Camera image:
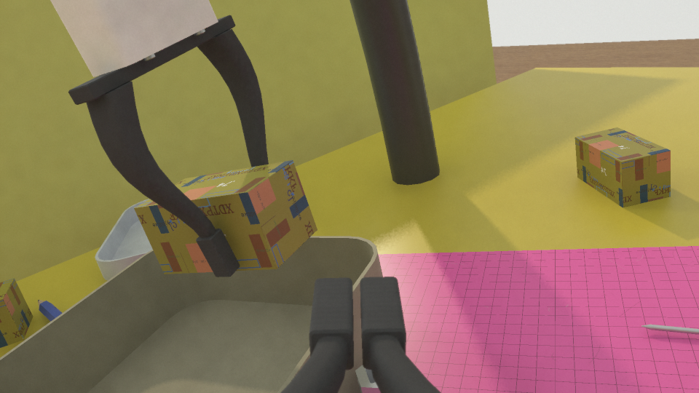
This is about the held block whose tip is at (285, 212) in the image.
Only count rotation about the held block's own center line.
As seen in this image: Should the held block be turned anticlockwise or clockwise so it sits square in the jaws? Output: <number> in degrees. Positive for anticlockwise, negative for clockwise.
7
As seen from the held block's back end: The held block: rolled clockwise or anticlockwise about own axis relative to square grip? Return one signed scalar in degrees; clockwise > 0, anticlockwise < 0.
-7
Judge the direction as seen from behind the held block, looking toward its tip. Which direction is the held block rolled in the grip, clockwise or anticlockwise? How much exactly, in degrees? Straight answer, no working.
anticlockwise, 7 deg
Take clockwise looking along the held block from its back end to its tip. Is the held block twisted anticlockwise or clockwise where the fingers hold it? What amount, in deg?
anticlockwise, 7 deg
